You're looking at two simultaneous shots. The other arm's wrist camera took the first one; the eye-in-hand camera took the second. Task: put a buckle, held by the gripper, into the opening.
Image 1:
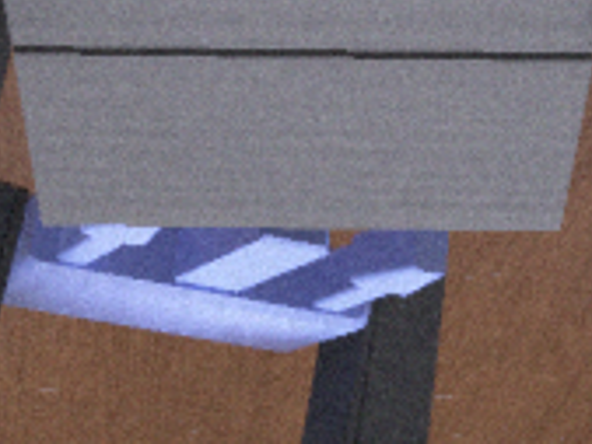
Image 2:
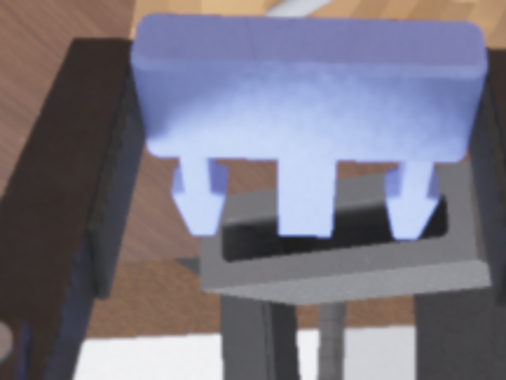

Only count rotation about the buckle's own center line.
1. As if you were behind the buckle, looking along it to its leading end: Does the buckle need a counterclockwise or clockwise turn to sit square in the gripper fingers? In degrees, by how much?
0°

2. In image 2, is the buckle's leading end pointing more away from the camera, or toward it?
away

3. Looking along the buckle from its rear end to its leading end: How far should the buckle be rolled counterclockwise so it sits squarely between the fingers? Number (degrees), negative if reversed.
0
